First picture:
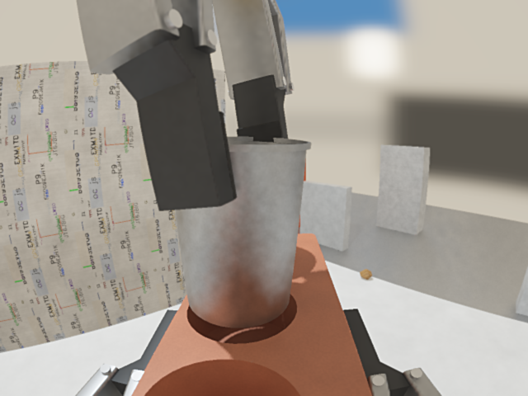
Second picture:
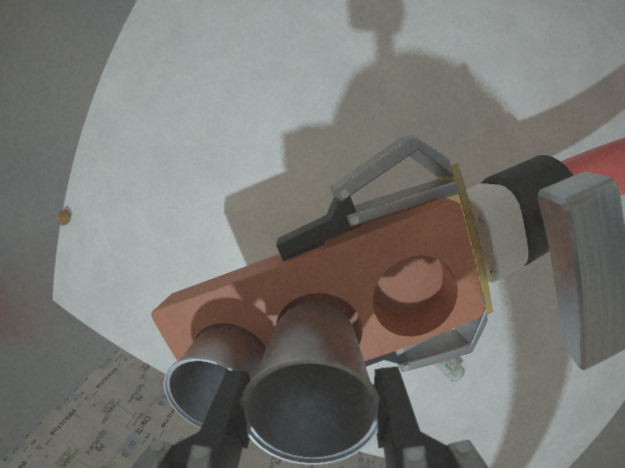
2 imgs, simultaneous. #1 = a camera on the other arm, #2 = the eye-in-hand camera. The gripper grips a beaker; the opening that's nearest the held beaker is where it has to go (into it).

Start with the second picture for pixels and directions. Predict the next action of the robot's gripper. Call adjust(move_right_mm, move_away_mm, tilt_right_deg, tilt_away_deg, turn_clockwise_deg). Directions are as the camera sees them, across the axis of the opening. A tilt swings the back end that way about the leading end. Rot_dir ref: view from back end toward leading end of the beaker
adjust(2.2, -2.4, -1, 5, 0)

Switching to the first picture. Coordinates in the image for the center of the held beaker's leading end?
(238, 294)

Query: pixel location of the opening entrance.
(241, 307)

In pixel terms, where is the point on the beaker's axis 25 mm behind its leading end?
(237, 243)

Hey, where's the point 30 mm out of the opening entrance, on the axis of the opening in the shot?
(235, 244)

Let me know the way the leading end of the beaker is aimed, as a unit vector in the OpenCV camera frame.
[-0.03, 0.96, 0.26]

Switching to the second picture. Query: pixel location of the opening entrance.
(318, 332)

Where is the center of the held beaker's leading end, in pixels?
(314, 340)

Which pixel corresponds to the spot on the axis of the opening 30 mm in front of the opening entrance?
(317, 364)

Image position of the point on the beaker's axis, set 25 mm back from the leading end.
(313, 364)

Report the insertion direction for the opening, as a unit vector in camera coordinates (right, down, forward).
[0.05, -0.23, 0.97]

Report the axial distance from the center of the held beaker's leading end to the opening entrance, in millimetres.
5

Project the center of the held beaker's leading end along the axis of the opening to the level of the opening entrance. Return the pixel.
(314, 336)

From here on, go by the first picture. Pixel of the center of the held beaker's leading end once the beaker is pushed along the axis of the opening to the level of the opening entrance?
(239, 303)

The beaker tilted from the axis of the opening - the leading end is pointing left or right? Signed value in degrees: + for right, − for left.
-4

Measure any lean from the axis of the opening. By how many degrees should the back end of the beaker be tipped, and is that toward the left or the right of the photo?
4°, toward the left.
